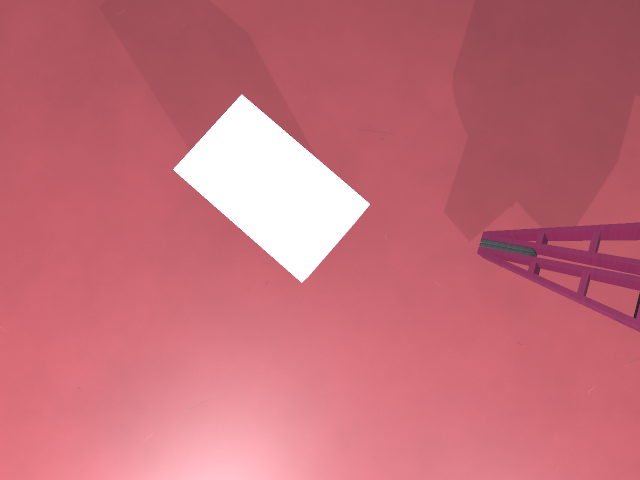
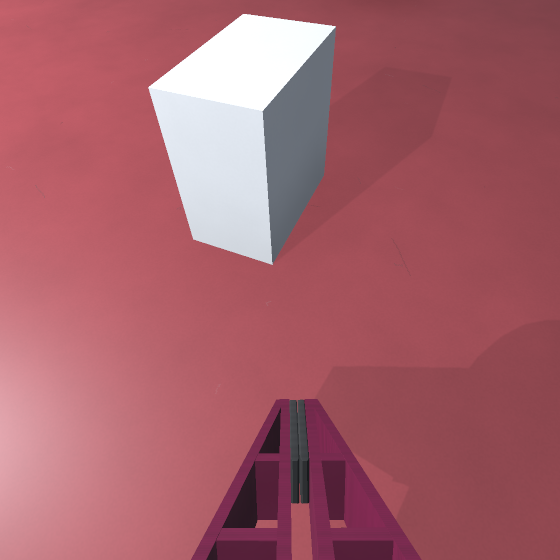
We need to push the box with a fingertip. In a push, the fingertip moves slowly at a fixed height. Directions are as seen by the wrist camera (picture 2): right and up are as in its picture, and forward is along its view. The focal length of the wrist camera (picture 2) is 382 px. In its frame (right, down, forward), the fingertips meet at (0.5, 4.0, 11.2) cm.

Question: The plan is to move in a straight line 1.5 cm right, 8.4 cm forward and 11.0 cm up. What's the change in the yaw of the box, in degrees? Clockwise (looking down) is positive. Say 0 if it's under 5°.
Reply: -6
